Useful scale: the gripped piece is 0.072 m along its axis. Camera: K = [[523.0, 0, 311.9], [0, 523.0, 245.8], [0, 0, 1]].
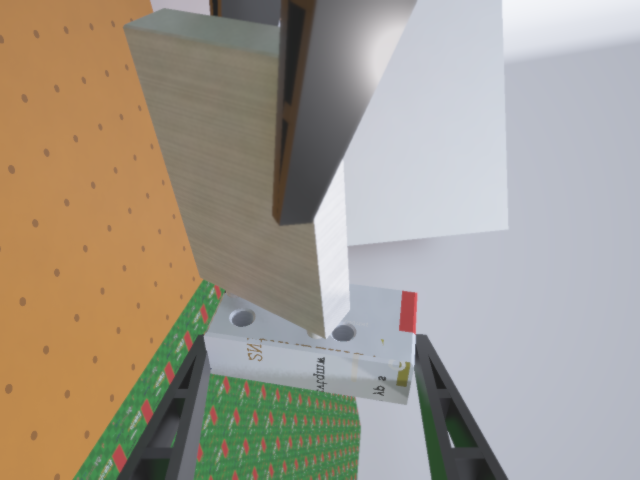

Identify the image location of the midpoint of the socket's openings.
(291,324)
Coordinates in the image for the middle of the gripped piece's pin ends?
(274,311)
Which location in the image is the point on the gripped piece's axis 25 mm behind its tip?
(261,238)
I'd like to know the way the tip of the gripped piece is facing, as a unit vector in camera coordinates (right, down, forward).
[0.08, 0.75, 0.66]
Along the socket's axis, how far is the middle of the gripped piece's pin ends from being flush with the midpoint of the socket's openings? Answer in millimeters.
2.5 mm
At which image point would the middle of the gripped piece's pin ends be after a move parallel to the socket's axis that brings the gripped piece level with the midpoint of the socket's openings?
(275,318)
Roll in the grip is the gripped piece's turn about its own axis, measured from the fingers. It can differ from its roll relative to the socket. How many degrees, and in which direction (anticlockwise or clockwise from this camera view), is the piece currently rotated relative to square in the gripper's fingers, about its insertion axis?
31.2°, anticlockwise
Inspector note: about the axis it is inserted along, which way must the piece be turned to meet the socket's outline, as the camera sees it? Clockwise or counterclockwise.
counterclockwise
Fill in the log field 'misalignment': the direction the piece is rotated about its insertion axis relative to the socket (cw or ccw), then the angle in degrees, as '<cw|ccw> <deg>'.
cw 23.9
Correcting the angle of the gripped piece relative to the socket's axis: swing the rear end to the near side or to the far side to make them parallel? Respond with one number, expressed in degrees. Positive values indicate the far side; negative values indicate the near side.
2.6
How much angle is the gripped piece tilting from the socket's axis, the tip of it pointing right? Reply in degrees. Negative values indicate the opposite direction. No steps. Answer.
4.9
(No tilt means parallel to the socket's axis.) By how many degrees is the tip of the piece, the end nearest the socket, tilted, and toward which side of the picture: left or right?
4.9° to the right
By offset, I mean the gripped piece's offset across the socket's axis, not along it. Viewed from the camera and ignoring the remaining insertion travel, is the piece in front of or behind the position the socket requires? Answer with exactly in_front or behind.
behind
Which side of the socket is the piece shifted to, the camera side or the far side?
The far side, 2.5 mm.
